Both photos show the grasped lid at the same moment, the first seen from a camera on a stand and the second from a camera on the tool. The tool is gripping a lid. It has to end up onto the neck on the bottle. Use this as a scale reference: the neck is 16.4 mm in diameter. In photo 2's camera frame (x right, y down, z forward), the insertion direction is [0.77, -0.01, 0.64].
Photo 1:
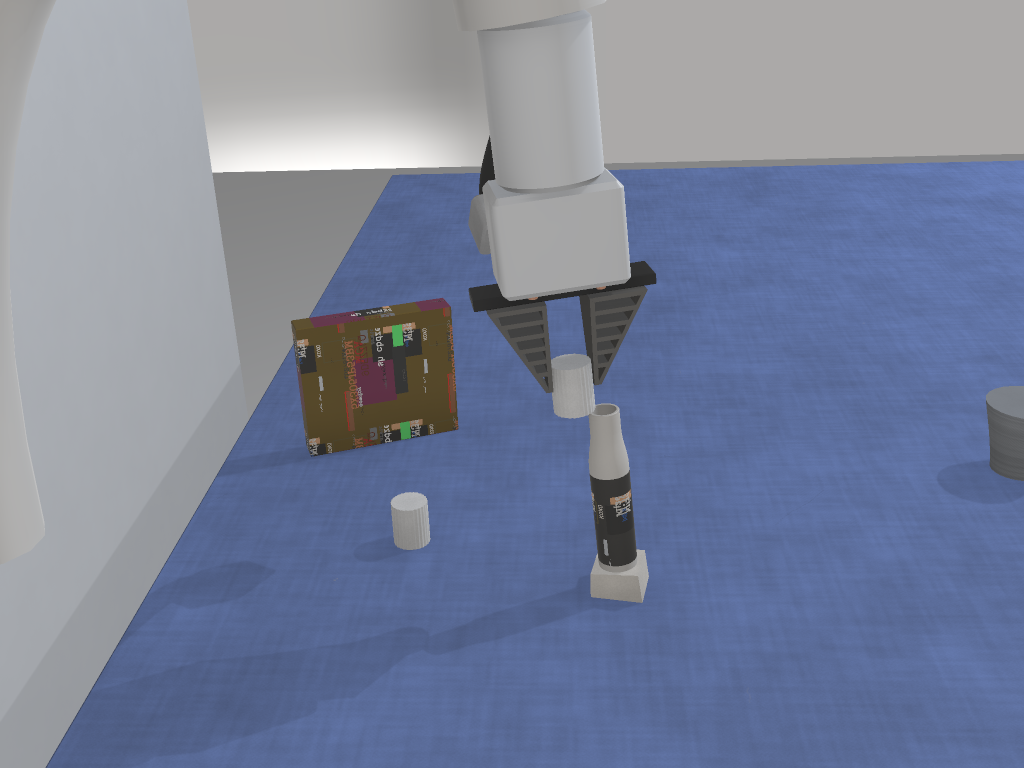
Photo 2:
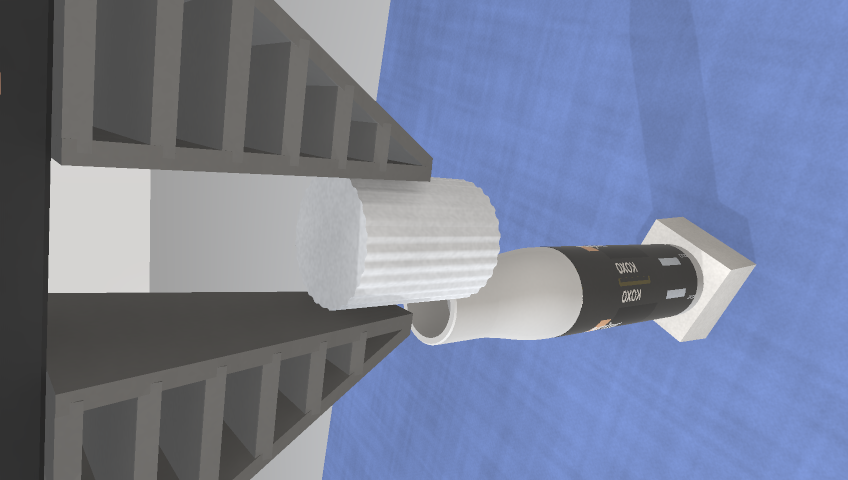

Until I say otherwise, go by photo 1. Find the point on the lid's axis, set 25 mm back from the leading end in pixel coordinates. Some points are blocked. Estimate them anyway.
(570, 365)
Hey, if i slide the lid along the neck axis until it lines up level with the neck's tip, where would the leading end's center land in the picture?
(574, 409)
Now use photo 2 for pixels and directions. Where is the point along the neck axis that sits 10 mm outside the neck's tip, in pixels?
(386, 307)
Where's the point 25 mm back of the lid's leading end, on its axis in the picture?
(340, 239)
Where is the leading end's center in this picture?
(456, 238)
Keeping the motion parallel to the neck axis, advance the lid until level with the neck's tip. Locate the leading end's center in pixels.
(457, 238)
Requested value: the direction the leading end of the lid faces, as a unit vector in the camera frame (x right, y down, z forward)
[0.77, -0.01, 0.64]
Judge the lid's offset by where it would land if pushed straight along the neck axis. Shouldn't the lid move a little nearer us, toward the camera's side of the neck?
No
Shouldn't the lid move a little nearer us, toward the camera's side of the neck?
No
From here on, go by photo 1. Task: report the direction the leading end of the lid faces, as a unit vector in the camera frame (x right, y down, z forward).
[0.12, 0.91, 0.40]
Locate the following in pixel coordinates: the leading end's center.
(574, 409)
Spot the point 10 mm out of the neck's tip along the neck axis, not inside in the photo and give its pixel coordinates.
(602, 392)
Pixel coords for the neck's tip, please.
(603, 409)
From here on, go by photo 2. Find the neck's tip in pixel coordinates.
(427, 303)
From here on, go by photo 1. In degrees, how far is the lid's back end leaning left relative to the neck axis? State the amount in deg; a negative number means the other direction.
0
